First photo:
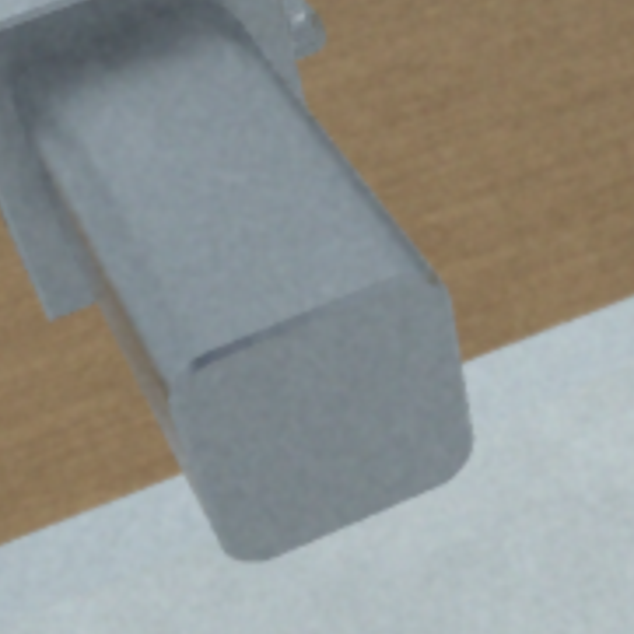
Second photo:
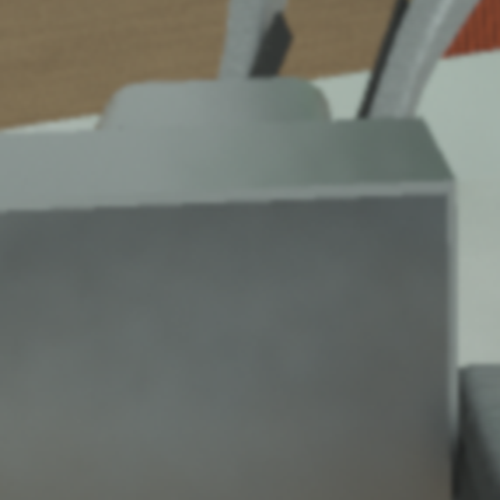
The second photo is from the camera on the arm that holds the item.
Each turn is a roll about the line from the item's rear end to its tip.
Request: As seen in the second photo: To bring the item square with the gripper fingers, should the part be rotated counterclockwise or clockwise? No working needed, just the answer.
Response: Clockwise

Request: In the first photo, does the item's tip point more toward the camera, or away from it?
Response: Toward
